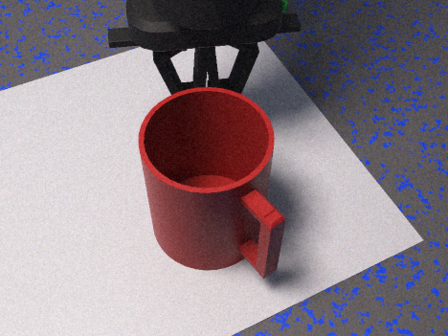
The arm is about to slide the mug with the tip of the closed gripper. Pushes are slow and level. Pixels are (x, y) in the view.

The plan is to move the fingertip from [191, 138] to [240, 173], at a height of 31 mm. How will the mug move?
It slides, and turns clockwise by about 25° (seen from above).

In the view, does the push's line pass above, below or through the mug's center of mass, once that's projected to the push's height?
Above it
